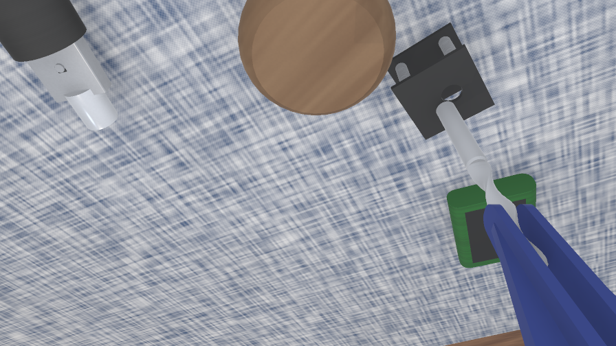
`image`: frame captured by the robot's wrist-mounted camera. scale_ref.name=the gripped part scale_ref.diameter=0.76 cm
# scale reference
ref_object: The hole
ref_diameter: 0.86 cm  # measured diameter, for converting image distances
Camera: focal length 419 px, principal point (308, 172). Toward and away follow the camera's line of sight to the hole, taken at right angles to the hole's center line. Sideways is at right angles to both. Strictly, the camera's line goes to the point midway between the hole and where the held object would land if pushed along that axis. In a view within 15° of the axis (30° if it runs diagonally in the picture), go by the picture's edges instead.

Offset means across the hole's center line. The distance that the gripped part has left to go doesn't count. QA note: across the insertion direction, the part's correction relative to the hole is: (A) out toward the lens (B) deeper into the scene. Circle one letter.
A
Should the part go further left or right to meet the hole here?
right
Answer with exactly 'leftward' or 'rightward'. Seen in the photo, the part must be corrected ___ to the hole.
rightward
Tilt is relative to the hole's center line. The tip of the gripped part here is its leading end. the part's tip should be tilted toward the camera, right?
no
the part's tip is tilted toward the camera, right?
yes
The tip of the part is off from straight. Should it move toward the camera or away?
away
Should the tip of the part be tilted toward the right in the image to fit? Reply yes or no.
yes
